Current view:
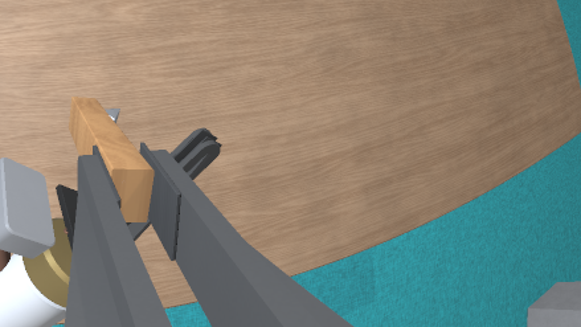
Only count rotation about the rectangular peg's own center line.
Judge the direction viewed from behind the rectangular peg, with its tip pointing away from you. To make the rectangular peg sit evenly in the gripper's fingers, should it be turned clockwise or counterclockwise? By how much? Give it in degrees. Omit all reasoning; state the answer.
Counterclockwise, 7°
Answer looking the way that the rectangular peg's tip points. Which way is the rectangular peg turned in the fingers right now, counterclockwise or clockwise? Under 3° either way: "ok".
Clockwise
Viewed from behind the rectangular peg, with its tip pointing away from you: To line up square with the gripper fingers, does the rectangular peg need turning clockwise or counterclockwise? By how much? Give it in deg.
Counterclockwise, 7°
